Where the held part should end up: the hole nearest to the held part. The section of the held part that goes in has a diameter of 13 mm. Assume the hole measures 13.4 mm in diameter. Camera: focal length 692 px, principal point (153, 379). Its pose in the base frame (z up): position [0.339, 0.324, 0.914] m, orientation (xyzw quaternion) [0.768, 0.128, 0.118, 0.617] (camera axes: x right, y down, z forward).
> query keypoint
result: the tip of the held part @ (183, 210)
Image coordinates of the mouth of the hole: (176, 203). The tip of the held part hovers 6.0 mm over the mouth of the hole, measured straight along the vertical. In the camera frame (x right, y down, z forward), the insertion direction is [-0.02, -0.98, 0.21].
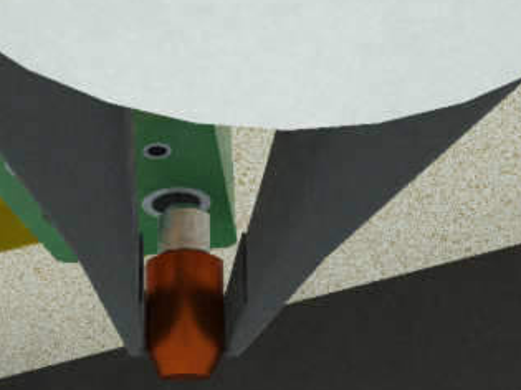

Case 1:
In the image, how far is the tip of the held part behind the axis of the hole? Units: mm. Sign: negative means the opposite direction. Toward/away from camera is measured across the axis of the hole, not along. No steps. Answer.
-8
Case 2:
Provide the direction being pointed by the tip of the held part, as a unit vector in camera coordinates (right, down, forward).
[0.00, -0.99, 0.14]
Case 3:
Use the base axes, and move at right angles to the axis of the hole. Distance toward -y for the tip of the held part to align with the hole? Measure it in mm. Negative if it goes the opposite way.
8
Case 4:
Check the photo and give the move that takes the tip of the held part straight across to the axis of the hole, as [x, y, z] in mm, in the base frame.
[1.6, -8.4, 0.0]
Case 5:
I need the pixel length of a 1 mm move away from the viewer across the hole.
1.7
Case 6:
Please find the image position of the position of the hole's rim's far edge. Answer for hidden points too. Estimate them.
(176, 214)
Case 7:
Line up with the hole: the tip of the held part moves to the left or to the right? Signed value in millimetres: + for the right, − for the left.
-2
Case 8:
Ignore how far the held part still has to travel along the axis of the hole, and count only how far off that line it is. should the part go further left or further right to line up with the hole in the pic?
further left
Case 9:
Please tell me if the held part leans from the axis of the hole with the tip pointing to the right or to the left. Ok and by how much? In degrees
1.5° right
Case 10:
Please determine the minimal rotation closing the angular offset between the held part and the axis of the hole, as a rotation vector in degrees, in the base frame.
[-4, 0, 0]
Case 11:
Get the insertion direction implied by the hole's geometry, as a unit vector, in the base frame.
[0.00, 0.00, -1.00]
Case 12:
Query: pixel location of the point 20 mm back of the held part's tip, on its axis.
(184, 287)
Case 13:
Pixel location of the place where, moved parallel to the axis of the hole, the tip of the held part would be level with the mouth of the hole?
(183, 188)
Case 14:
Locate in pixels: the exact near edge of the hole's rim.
(175, 191)
